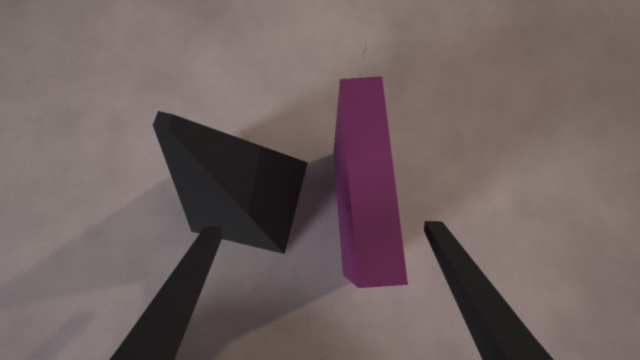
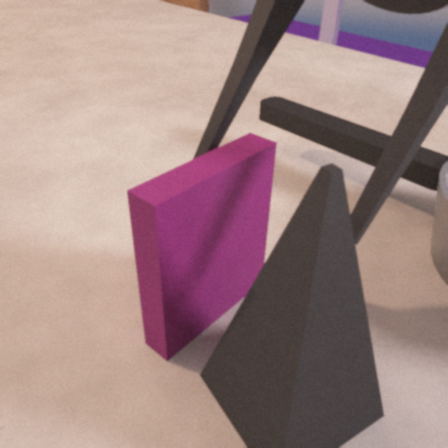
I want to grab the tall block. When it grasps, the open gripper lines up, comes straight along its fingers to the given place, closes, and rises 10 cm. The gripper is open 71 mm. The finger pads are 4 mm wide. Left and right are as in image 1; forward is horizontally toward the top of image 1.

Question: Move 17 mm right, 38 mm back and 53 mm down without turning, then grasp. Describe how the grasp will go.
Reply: The fingers miss it, and close on air.

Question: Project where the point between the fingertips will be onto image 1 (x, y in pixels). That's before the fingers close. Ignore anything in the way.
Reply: [358, 317]

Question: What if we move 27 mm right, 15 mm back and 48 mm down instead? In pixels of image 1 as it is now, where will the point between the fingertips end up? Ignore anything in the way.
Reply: [379, 268]

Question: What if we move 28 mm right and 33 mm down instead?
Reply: [385, 234]
